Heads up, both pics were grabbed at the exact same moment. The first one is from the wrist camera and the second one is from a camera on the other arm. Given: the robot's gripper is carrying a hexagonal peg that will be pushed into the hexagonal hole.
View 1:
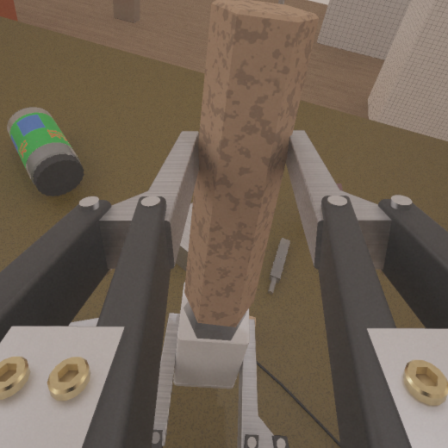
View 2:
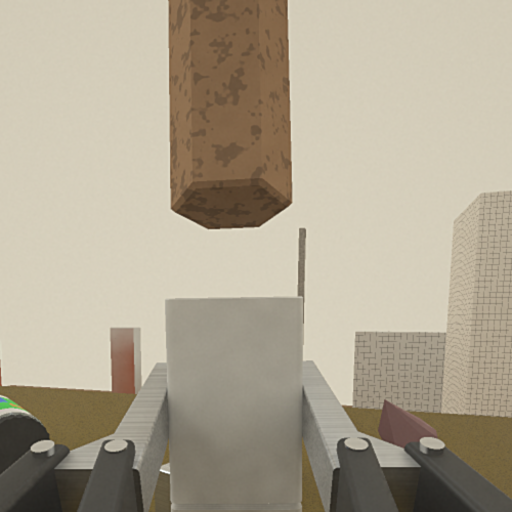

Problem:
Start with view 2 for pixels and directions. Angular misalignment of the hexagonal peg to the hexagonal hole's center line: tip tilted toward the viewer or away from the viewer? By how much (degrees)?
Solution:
toward, 9°

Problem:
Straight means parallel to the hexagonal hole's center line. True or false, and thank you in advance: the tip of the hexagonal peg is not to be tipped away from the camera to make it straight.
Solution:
False

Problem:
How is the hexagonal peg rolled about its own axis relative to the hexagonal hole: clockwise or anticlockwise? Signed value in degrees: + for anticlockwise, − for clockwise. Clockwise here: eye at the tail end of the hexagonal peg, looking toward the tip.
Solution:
-3

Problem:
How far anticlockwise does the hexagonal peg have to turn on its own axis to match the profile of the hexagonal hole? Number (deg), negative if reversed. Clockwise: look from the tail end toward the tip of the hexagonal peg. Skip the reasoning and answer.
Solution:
3

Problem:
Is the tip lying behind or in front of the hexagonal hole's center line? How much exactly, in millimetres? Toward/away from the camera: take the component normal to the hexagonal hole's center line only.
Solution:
in front, 7 mm
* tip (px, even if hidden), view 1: [218, 298]
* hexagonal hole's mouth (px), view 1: [215, 310]
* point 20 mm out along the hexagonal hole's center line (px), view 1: [219, 291]
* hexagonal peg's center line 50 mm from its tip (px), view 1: [231, 221]
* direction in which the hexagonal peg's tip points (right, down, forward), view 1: [-0.13, 0.88, 0.46]
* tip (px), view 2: [230, 210]
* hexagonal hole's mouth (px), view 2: [233, 300]
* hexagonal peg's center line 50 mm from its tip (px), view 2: [227, 42]
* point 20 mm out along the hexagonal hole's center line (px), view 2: [232, 233]
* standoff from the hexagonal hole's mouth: 25 mm
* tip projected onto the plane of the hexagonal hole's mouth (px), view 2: [232, 299]
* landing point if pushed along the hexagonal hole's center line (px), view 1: [213, 322]
